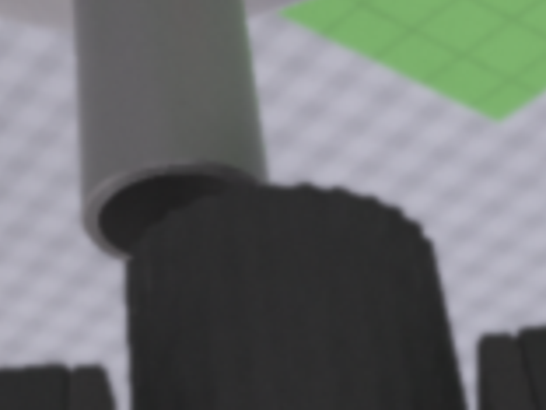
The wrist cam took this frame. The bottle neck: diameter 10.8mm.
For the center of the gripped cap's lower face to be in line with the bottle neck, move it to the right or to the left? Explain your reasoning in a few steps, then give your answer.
Leading end at (278, 271), bottle neck at (177, 219)
Gap along the axis ≈ 3.8 mm
Pushed straight on, it lands at (269, 205)
Its miss has a component of 92.9 px to the right
Scale that way ≈ 18.19 px/mm
Offset = 92.9 / 18.19 = 5.1 mm
Answer: Left
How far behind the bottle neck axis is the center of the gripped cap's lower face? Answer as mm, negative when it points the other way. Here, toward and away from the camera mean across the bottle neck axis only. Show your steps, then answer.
Leading end at (278, 271), bottle neck at (177, 219)
Gap along the axis ≈ 3.8 mm
Pushed straight on, it lands at (269, 205)
Its miss has a component of 5.7 px toward the viewer
Scale that way ≈ 10.21 px/mm
Offset = 5.7 / 10.21 = 0.6 mm
Answer: -0.6
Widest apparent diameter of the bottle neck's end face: 194 px
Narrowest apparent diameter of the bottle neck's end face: 109 px
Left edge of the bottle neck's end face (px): (81, 227)
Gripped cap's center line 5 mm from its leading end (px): (291, 366)
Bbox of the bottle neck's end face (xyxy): [80, 162, 274, 271]
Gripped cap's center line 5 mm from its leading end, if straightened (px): (292, 366)
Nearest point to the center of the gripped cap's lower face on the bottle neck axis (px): (183, 285)
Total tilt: 1°
